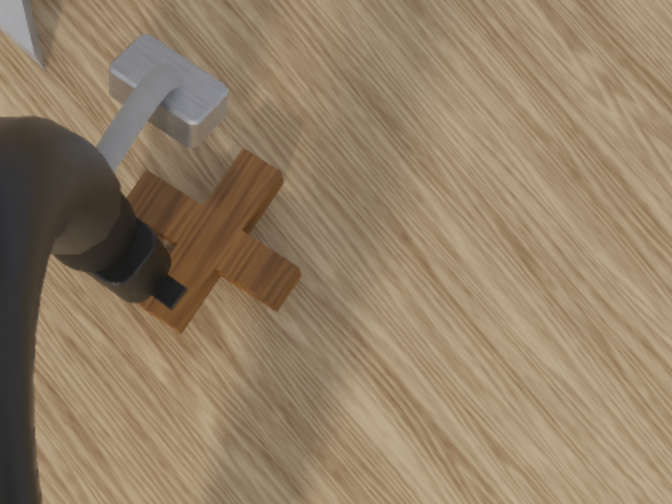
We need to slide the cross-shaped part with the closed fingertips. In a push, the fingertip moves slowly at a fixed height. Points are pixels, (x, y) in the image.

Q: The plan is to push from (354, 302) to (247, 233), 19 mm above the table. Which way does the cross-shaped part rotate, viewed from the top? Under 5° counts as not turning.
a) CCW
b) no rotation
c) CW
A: a
